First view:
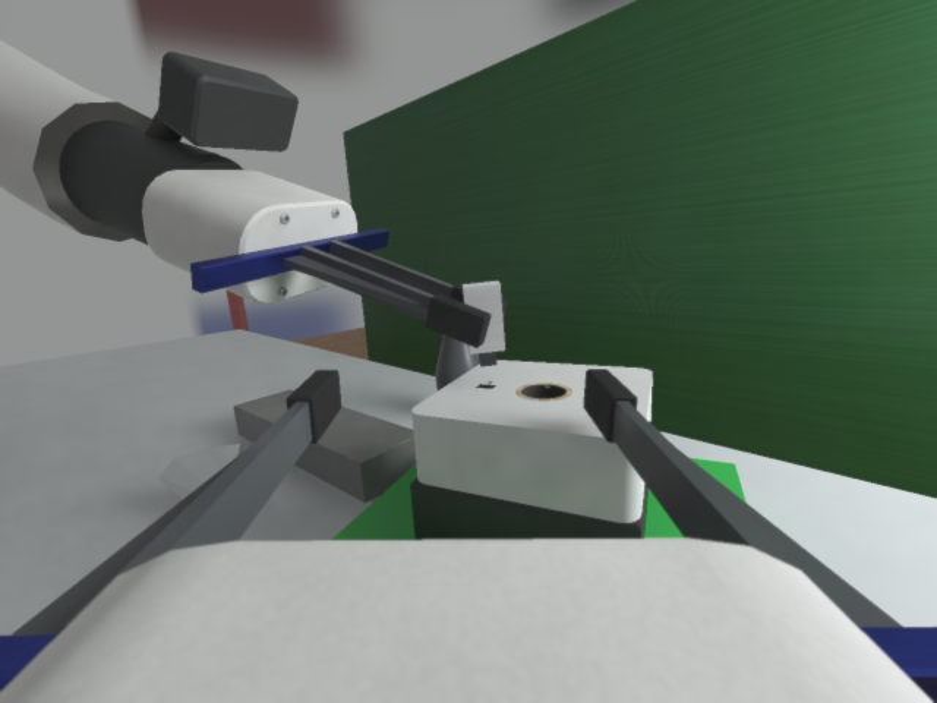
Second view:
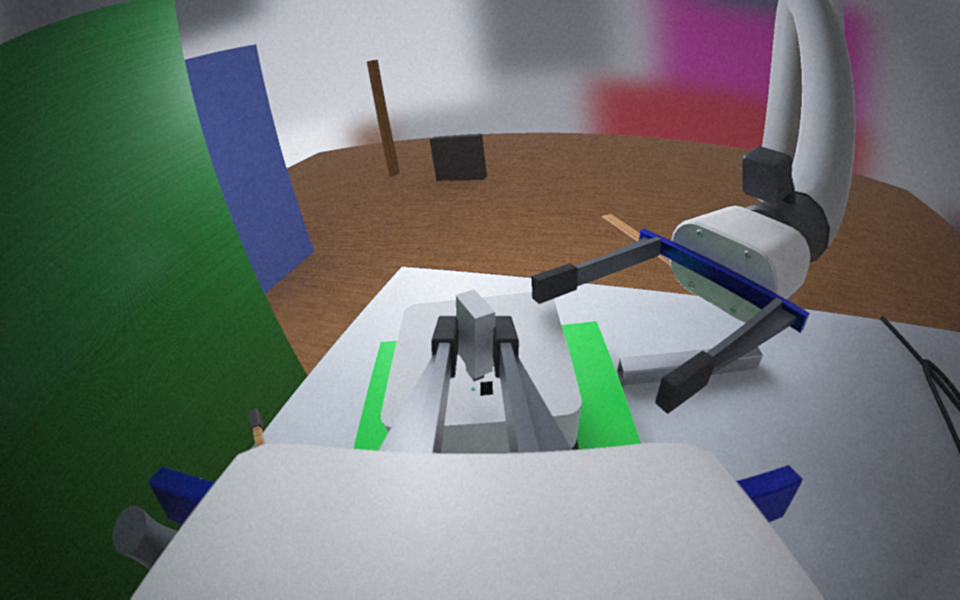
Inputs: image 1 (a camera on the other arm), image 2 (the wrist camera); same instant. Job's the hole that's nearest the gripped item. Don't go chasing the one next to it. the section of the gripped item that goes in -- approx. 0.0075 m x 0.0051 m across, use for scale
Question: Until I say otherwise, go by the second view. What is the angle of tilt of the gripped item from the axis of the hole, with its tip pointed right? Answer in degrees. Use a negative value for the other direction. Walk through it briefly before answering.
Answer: Tip at [474, 374]
30 mm back along its center line: [474, 317]
If it were straight, that would be at [464, 318]
The difference has a component of 10.2 px right
At about 2.77 px/mm, that's 10.2 / 2.77 = 3.7 mm
Its rear end leans asin(3.7 / 30) = 7° that way, so its tip points left
So: -7
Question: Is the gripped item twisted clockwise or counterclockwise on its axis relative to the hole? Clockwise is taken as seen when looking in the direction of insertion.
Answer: counterclockwise
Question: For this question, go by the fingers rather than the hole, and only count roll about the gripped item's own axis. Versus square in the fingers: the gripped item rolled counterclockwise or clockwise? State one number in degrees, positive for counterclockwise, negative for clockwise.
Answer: 27
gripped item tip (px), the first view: [488, 364]
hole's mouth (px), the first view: [485, 386]
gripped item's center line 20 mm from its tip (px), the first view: [484, 321]
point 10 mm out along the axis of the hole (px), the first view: [484, 365]
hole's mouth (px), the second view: [486, 388]
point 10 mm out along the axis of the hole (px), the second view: [483, 372]
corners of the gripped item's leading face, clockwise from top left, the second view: [465, 370], [476, 366], [484, 378], [473, 382]
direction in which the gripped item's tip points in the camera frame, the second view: [-0.01, 0.81, 0.58]
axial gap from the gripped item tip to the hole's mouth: 9.4 mm
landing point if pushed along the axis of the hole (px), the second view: [477, 389]
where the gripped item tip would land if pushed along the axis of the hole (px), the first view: [489, 384]
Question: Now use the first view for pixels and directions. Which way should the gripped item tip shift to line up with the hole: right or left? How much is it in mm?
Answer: 1.5 mm left
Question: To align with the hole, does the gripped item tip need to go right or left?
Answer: left
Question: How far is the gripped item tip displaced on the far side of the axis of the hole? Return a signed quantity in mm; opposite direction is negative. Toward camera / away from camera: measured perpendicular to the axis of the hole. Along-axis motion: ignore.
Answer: 3.5
